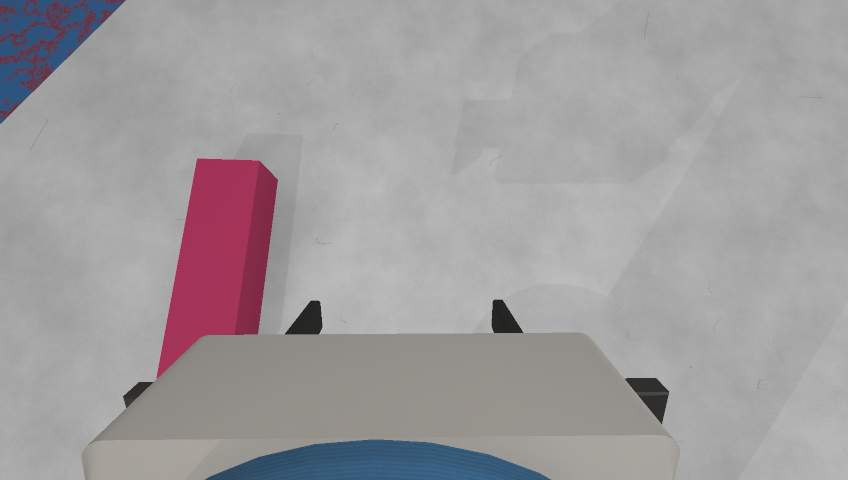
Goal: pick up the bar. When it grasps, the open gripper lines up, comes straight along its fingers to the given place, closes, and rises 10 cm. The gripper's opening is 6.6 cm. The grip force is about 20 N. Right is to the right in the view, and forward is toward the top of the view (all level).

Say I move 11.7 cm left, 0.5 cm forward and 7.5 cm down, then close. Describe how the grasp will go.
It's held firmly, and lifts cleanly.

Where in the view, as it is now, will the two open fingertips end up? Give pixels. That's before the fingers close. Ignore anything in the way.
(153, 309) and (266, 308)

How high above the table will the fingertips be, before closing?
2.7 cm

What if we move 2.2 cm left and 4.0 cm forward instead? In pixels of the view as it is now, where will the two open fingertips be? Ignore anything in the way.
(273, 216) and (434, 215)

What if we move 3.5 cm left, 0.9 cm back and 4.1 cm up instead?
(151, 344) and (394, 342)

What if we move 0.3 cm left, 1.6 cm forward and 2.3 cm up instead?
(298, 265) and (494, 264)

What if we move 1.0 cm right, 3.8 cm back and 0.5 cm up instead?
(341, 424) and (528, 423)
